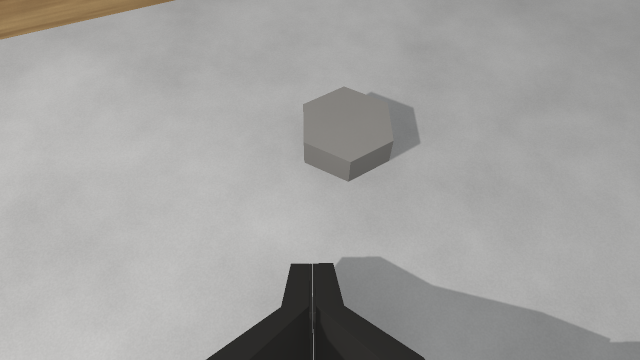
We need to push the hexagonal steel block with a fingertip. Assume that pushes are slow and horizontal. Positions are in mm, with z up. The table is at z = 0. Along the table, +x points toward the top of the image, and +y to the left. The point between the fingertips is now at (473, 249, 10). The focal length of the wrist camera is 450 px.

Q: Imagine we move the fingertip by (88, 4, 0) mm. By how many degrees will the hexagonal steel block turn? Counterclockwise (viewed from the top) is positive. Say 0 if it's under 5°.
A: -44

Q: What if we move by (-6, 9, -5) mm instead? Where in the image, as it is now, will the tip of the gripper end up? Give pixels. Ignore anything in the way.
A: (286, 312)
